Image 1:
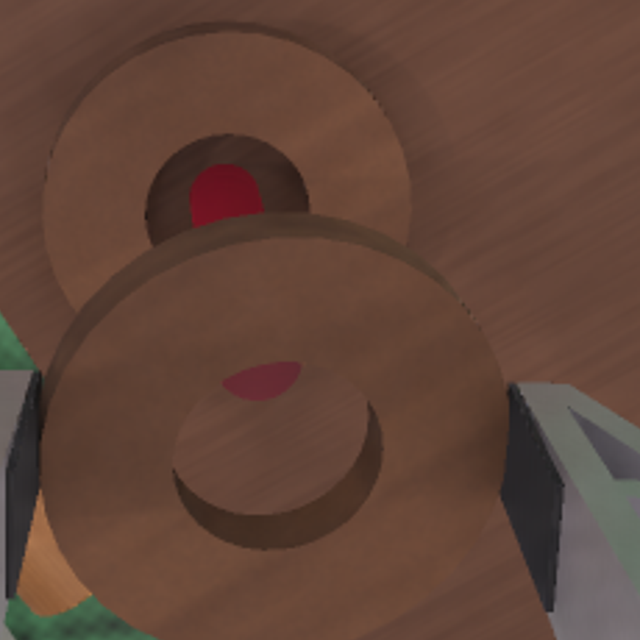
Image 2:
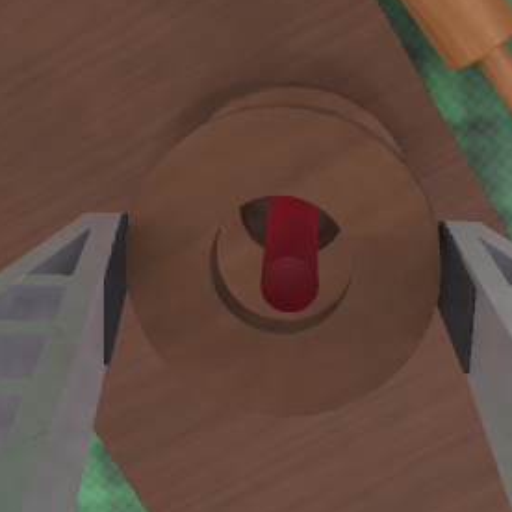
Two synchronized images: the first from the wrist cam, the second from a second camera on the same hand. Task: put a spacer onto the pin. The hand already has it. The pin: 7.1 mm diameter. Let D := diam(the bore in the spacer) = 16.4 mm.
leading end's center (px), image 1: [267, 425]
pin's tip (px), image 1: [258, 359]
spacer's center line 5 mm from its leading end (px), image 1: [277, 456]
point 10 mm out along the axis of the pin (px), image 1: [269, 411]
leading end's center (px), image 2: [284, 254]
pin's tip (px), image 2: [289, 285]
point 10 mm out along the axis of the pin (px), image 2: [288, 313]
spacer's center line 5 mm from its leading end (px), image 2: [280, 264]
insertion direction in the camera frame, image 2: [0.06, -0.20, 0.98]
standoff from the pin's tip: 2 mm
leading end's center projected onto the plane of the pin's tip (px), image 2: [285, 248]
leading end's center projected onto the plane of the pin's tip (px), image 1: [264, 413]

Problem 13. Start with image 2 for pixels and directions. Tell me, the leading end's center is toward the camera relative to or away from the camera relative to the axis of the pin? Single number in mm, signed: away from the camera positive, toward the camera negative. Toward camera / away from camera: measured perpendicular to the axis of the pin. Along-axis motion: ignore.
-5

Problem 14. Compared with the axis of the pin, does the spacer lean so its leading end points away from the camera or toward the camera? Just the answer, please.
away

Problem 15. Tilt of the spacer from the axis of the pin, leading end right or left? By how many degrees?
right, 5°

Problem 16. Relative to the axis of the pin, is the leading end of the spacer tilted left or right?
right
